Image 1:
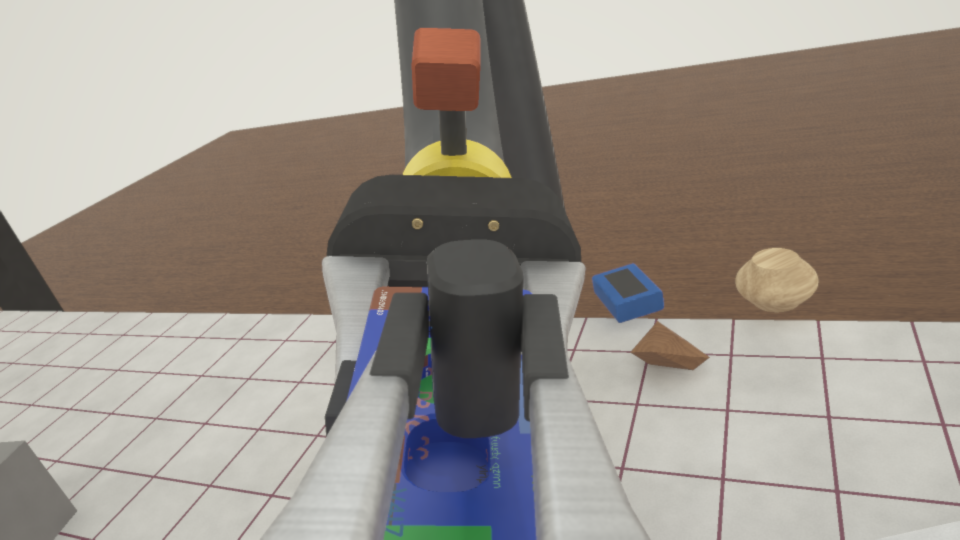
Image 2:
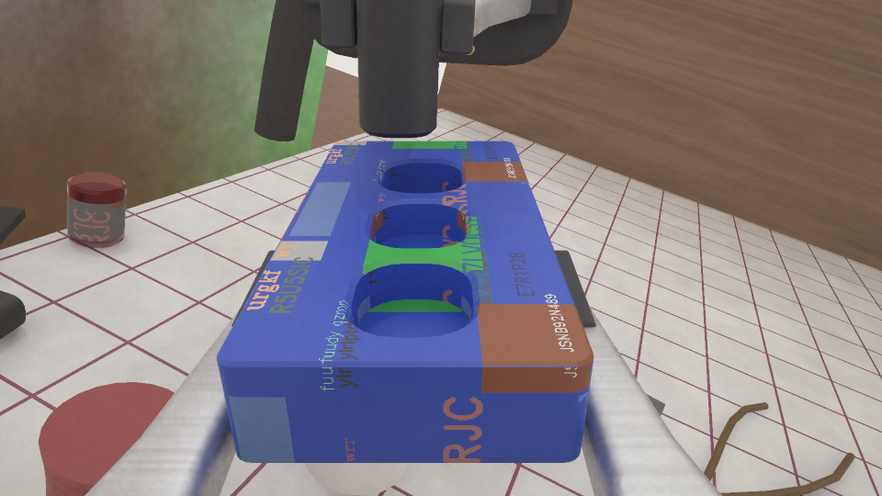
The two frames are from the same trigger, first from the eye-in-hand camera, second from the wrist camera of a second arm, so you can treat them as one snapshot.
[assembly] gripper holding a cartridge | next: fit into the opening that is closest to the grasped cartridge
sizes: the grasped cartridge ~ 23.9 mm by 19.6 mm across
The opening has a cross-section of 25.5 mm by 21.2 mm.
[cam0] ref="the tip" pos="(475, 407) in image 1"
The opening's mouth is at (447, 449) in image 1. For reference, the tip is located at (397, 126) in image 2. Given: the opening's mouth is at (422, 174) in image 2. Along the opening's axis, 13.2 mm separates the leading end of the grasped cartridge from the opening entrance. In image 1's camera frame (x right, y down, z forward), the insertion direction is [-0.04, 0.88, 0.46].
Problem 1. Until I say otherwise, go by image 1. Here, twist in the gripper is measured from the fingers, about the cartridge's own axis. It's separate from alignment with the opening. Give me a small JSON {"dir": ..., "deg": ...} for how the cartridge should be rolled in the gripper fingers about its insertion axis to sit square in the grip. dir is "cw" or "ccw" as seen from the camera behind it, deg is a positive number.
{"dir": "cw", "deg": 10}
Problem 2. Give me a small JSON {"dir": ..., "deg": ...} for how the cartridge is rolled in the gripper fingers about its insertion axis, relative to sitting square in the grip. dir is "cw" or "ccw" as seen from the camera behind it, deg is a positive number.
{"dir": "ccw", "deg": 10}
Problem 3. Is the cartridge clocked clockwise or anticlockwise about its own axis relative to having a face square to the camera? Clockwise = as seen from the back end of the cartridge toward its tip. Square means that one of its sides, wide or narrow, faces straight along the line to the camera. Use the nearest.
anticlockwise
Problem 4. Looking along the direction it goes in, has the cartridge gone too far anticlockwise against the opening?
Yes
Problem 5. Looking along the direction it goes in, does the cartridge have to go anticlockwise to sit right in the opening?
No
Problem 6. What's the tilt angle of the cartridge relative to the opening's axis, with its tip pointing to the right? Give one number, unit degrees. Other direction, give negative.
2
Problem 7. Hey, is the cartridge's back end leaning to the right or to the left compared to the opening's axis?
left
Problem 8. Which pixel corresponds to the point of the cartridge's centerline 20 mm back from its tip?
(474, 338)
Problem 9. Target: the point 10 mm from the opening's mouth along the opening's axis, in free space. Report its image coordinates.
(448, 418)
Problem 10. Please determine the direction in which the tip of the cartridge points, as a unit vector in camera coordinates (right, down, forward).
[0.00, 0.88, 0.47]
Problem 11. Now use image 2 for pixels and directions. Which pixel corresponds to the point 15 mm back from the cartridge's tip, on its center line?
(397, 67)
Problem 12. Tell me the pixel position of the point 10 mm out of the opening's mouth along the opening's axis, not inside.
(422, 138)
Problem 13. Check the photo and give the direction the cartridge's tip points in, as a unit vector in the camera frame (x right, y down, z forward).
[-0.04, 0.89, 0.44]
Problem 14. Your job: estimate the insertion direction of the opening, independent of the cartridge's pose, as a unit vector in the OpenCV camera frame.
[0.00, 0.90, 0.45]
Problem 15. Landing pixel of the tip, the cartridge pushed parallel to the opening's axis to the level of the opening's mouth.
(398, 174)
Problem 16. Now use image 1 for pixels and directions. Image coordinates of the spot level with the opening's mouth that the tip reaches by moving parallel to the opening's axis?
(473, 449)
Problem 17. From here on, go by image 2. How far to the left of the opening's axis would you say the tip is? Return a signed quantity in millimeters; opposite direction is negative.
6.4
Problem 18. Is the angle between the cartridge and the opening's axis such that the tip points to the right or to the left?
left
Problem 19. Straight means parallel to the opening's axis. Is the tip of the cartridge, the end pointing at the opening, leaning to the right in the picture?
No
